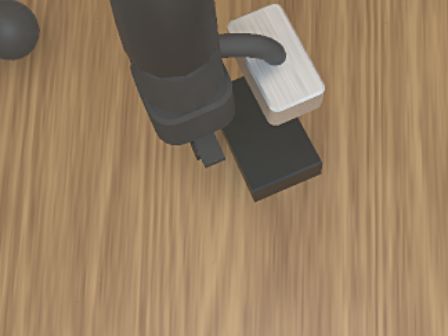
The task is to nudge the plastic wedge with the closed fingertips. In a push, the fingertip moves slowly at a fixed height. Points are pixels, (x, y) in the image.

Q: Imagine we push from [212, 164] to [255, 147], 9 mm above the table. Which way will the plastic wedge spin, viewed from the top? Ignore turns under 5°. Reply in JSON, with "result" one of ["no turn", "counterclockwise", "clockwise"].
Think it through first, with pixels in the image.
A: In the image, it goes mostly right.
The center of mass is at [268, 143].
The push's line passes through the center of mass.
Pushing right, through the center of mass, slides it with almost no turn.
Answer: {"result": "no turn"}
